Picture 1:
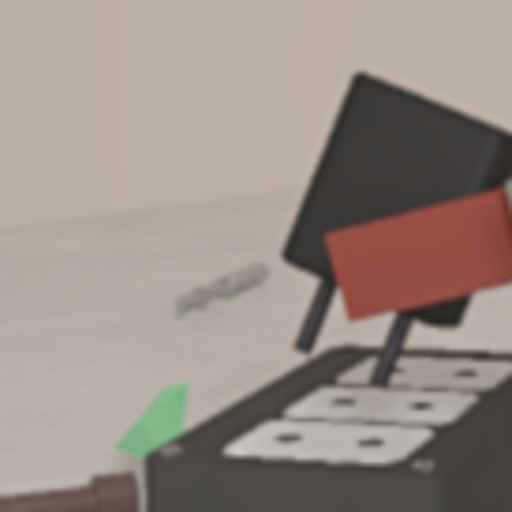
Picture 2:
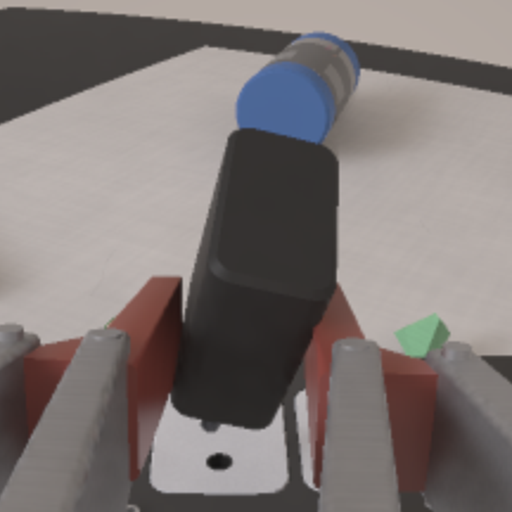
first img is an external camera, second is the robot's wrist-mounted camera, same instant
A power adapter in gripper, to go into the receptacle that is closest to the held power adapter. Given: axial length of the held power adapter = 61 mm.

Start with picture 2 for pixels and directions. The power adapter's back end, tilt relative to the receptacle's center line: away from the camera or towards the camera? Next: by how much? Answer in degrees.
Towards, 21°
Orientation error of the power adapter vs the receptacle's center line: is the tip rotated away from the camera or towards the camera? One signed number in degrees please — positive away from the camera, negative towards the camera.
21
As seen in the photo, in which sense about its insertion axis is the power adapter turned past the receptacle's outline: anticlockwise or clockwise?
clockwise
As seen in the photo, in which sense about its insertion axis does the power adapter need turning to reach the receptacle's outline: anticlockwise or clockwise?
anticlockwise
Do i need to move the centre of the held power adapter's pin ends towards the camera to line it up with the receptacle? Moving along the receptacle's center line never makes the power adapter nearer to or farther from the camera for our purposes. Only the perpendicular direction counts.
No
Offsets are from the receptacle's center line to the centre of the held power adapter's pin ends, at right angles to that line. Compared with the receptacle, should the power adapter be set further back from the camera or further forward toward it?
Further back
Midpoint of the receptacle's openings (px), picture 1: [329, 440]
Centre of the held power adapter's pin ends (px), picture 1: [338, 369]
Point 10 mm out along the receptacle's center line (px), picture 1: [328, 394]
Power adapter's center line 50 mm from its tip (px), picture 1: [425, 153]
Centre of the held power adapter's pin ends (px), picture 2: [214, 390]
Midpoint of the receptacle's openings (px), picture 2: [219, 436]
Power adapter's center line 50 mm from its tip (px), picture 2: [265, 244]
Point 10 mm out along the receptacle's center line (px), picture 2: [219, 403]
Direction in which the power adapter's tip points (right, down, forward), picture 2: [-0.23, 0.61, 0.75]
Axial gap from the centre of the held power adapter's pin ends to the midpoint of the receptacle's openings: 15.9 mm
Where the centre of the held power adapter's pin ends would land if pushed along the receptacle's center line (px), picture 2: [215, 443]
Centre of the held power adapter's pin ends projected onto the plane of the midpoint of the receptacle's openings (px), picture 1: [340, 442]
